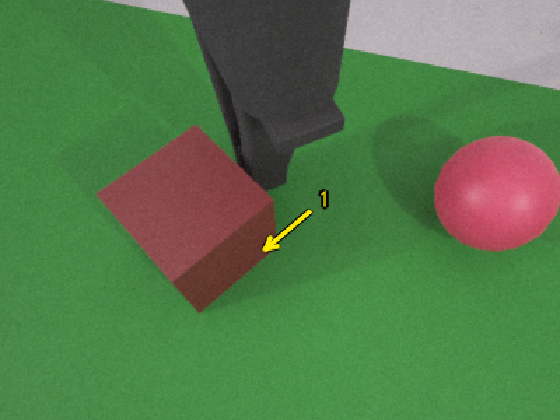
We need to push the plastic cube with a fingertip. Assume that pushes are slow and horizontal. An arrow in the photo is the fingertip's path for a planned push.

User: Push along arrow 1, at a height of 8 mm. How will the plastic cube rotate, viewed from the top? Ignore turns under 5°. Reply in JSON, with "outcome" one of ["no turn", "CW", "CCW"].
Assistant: {"outcome": "CW"}
